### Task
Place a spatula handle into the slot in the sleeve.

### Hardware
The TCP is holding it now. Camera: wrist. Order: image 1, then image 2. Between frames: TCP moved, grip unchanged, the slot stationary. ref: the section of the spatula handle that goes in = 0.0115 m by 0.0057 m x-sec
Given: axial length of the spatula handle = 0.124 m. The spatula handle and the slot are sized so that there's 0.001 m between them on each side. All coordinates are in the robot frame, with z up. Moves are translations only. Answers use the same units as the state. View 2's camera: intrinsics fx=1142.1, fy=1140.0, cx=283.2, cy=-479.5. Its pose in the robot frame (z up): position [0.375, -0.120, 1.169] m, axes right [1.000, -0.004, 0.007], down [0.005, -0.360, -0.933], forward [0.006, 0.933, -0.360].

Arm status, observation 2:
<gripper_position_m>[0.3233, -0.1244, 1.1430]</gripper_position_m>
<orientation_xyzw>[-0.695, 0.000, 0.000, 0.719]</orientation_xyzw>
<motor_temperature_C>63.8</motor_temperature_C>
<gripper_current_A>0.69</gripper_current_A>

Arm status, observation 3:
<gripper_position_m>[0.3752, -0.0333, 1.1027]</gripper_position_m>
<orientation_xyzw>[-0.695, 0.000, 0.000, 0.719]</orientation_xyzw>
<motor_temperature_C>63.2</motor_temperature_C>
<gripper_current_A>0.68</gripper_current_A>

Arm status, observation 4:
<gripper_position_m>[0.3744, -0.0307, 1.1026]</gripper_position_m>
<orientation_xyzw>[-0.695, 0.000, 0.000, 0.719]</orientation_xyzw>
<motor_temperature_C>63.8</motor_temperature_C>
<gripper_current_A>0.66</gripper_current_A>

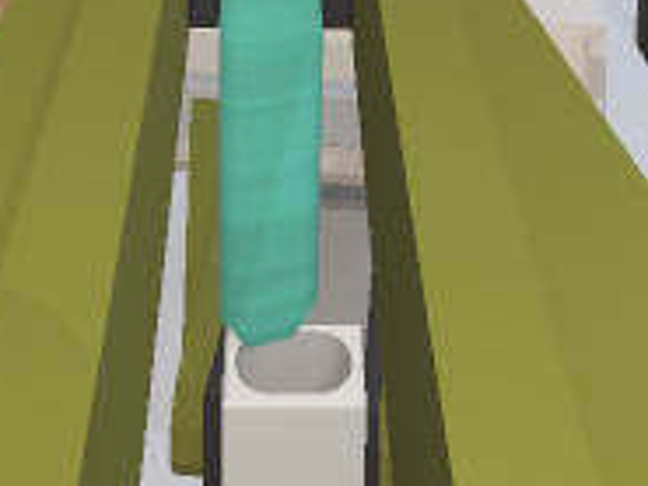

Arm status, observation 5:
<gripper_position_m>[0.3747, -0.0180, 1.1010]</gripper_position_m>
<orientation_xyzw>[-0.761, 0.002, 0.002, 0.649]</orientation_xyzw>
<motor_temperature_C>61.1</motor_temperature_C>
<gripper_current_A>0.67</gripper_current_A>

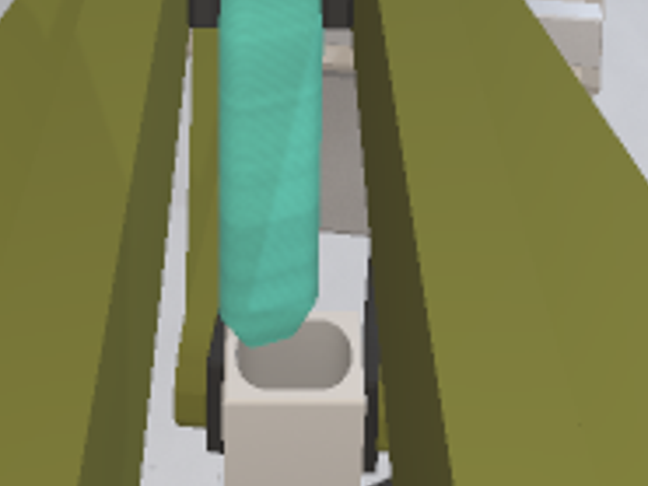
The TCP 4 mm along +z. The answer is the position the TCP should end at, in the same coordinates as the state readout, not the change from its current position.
[0.3747, -0.0180, 1.1050]
